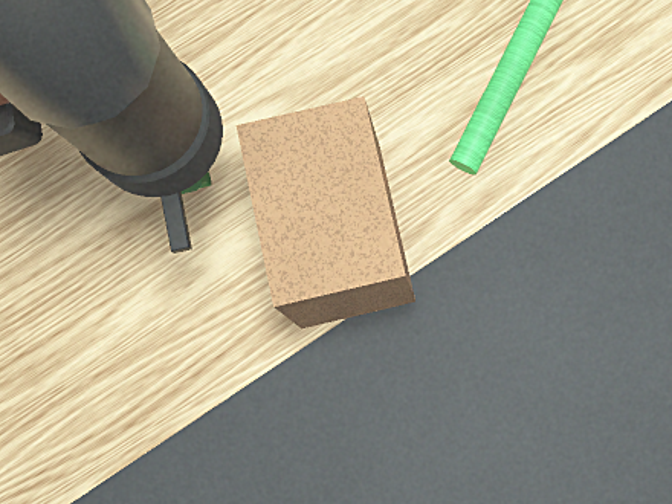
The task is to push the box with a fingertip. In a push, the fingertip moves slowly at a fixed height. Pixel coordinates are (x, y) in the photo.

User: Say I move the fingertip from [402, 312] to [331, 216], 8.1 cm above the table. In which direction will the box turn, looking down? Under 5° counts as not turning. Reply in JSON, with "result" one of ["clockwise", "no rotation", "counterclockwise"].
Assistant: {"result": "no rotation"}
